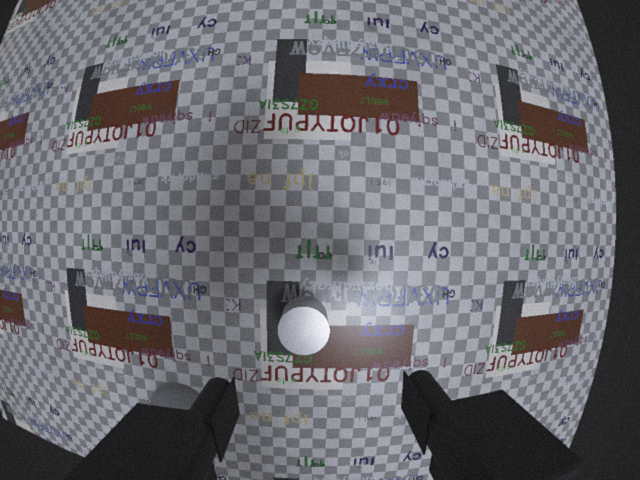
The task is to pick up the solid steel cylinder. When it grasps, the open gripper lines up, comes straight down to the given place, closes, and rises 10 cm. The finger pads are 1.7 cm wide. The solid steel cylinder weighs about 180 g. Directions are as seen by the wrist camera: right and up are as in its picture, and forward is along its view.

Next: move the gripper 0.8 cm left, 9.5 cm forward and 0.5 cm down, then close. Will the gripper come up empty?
No

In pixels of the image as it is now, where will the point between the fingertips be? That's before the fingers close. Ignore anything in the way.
[308, 337]

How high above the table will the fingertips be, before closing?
1.1 cm
